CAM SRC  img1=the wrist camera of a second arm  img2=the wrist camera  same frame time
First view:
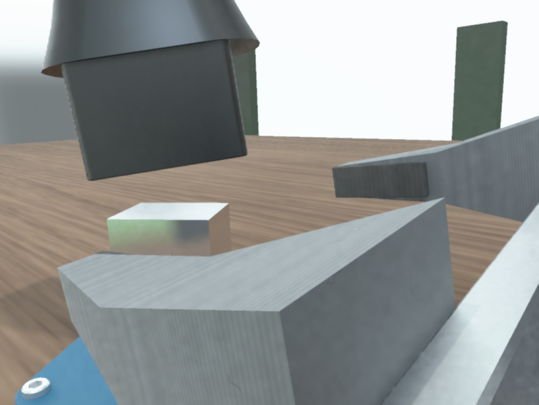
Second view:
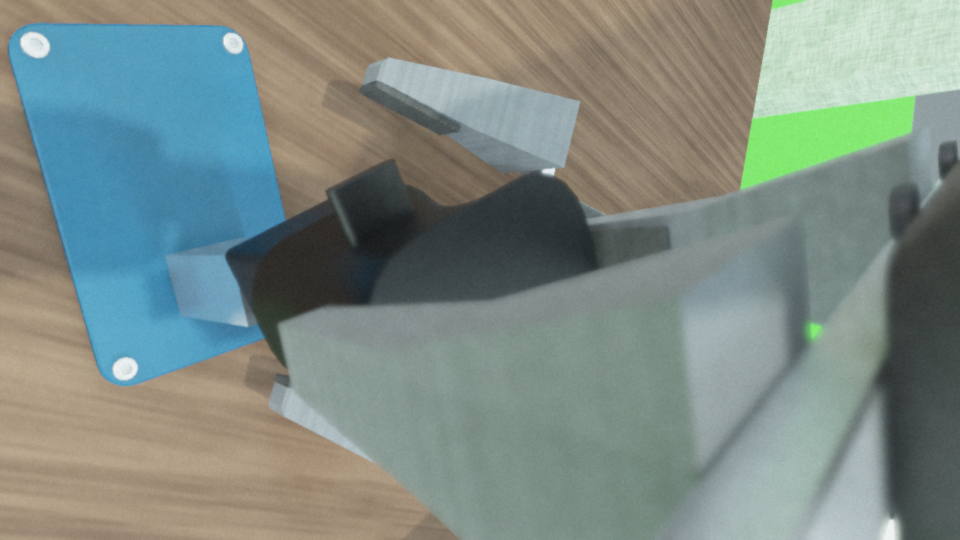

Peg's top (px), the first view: (171, 210)
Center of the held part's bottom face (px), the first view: (176, 162)
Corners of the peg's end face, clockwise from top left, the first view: (106, 219), (140, 202), (228, 203), (208, 219)
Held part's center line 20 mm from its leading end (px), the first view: (159, 77)
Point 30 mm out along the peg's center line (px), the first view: (160, 83)
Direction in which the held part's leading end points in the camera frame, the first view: [0.15, 0.97, 0.19]
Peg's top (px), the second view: (284, 278)
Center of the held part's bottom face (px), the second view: (313, 271)
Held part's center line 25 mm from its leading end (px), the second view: (367, 278)
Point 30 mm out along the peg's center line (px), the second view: (356, 282)
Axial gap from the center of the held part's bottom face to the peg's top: 11.5 mm
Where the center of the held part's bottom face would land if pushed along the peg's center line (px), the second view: (288, 270)
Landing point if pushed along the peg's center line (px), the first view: (179, 209)

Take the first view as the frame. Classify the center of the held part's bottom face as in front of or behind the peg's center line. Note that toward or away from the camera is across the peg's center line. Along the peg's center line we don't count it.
Behind

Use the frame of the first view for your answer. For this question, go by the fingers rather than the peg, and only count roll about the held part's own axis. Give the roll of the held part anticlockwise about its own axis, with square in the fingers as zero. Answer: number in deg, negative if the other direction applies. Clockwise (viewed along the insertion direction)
14.0

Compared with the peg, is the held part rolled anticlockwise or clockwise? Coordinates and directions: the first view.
Anticlockwise

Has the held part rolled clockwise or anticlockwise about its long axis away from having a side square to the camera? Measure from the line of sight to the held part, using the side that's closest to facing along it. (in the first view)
Clockwise

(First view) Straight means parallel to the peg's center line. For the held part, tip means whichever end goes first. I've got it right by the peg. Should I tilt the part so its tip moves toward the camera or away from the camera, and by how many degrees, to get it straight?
Tip away from the camera, 2.1°

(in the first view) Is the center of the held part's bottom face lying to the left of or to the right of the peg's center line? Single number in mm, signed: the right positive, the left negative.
2.0

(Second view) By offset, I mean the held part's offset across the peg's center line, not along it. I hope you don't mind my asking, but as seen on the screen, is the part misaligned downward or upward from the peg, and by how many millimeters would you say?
Upward, 2.0 mm
